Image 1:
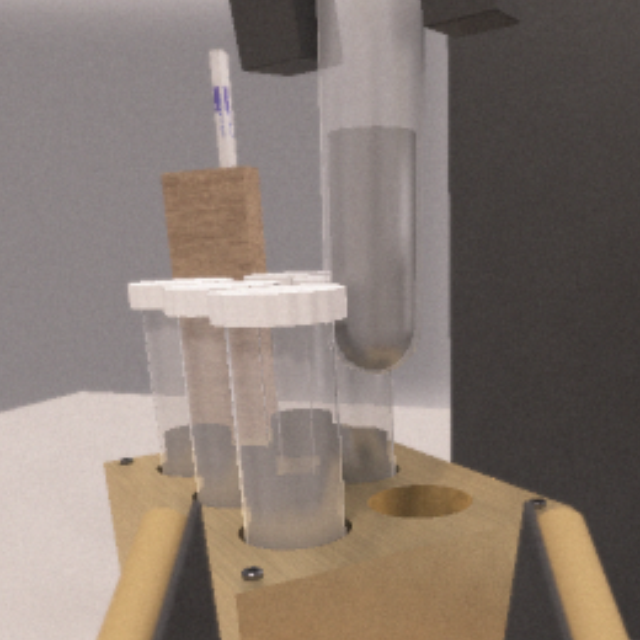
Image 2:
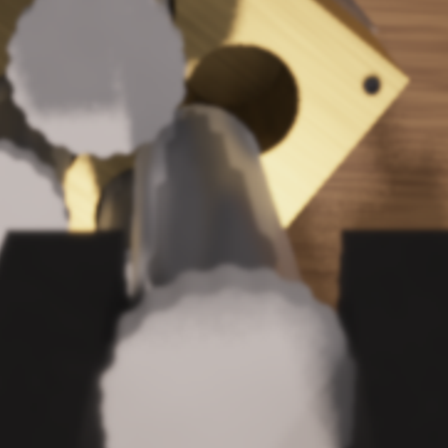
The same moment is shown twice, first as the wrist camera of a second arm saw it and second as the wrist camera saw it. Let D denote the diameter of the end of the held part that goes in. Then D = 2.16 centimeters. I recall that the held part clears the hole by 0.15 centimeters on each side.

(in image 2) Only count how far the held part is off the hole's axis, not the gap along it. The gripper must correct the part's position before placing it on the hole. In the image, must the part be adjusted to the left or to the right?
To the right
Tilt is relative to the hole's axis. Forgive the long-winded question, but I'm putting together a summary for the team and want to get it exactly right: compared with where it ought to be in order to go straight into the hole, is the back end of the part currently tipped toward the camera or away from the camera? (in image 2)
Toward
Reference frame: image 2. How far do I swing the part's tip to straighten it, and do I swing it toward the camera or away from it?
2°, toward the camera
